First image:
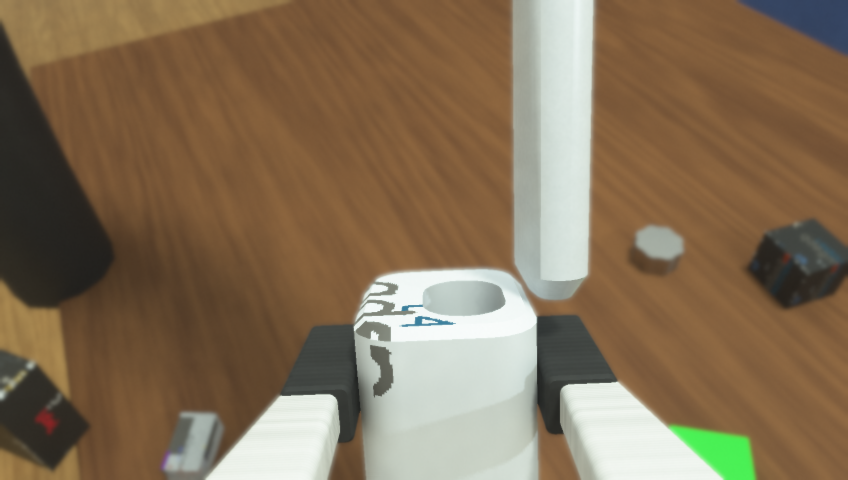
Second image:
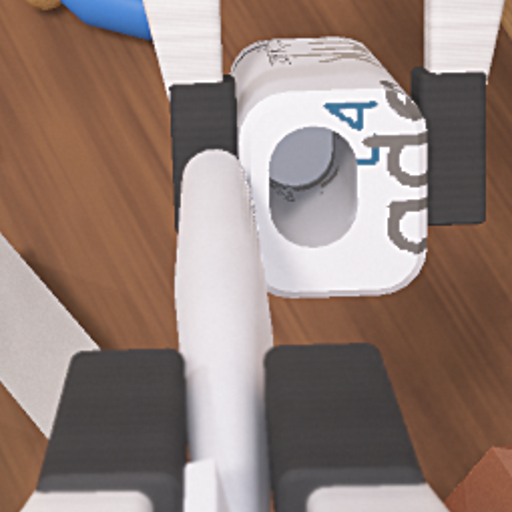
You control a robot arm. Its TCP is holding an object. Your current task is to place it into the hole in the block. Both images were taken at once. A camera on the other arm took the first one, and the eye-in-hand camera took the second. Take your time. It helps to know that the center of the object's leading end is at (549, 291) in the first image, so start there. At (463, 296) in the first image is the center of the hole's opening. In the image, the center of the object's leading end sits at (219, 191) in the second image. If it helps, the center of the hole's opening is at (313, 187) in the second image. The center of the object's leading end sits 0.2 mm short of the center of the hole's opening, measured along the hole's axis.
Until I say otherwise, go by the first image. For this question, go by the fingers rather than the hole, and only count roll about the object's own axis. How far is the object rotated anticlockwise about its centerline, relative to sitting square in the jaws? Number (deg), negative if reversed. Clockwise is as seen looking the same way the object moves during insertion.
12
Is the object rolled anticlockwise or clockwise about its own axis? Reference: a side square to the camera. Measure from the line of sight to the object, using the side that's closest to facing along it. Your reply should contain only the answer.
Anticlockwise
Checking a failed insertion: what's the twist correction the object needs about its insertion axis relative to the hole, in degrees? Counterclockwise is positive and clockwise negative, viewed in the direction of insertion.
-12°
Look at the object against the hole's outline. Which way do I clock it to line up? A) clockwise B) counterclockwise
A
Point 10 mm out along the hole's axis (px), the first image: (460, 236)
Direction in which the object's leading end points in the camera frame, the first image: [0.04, 0.97, 0.23]
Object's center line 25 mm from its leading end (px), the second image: (221, 242)
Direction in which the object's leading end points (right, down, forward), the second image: [0.04, -0.21, 0.98]
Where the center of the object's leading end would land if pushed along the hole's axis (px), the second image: (219, 191)
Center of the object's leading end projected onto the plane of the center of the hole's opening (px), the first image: (549, 292)
